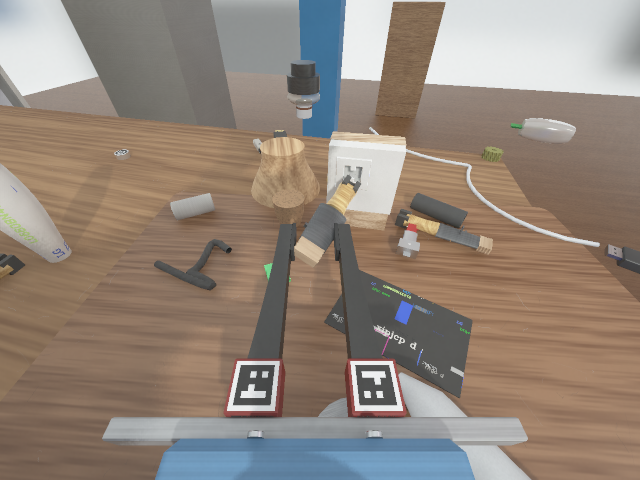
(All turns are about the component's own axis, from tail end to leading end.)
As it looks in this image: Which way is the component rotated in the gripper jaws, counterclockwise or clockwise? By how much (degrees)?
24° clockwise
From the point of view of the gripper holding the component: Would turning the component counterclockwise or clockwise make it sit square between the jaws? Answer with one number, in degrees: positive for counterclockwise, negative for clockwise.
24
